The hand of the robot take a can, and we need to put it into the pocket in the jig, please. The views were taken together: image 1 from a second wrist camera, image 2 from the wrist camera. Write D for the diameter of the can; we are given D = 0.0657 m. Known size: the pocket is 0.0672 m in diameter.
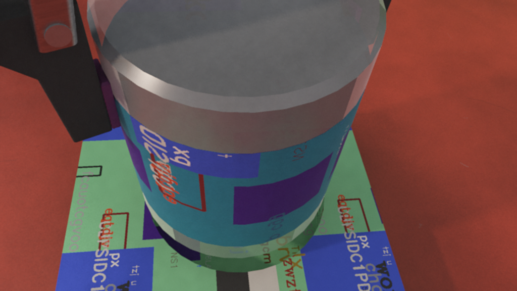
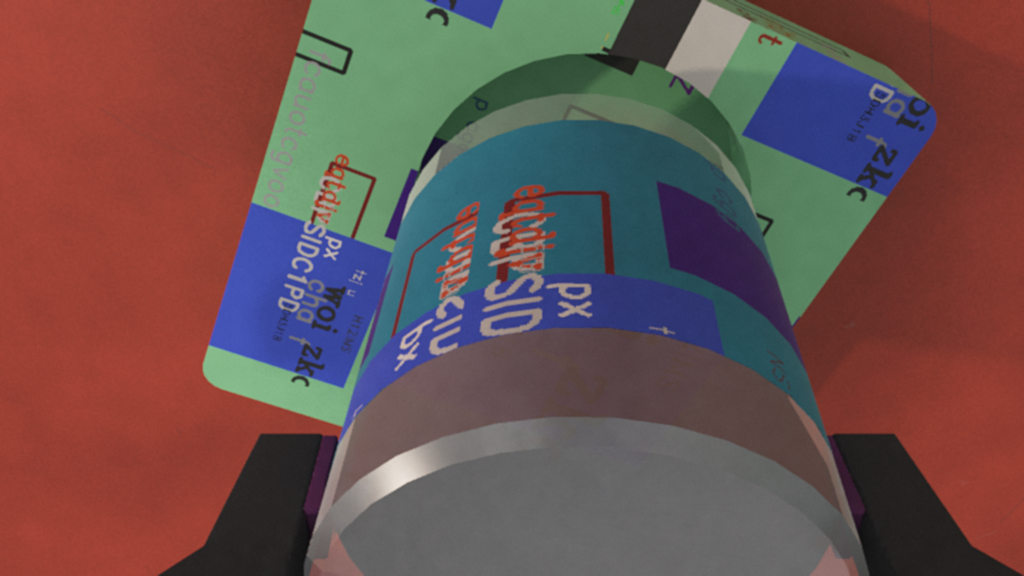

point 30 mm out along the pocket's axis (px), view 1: [240, 138]
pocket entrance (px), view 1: [237, 189]
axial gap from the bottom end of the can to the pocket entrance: 12.4 mm

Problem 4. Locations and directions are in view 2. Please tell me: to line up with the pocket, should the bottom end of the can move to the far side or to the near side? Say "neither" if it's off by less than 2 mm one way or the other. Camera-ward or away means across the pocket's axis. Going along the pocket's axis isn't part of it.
neither
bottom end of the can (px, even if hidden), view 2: [576, 252]
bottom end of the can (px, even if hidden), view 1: [234, 172]

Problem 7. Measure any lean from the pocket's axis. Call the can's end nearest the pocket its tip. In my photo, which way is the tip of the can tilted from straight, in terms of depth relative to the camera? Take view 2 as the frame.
Toward the camera

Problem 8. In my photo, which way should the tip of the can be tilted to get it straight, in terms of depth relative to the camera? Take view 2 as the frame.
Away from the camera
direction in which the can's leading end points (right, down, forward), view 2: [0.05, -0.60, 0.80]
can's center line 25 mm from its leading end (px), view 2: [577, 338]
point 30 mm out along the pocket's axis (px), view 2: [593, 302]
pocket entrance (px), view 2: [581, 220]
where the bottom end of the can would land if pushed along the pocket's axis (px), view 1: [234, 192]
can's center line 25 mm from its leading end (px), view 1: [236, 131]

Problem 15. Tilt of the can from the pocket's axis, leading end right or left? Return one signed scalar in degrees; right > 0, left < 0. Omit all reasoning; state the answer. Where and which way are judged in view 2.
+3.7
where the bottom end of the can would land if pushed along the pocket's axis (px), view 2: [572, 221]

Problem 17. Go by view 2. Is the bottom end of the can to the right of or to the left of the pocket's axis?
left
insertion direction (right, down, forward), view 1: [-0.06, 0.64, 0.76]
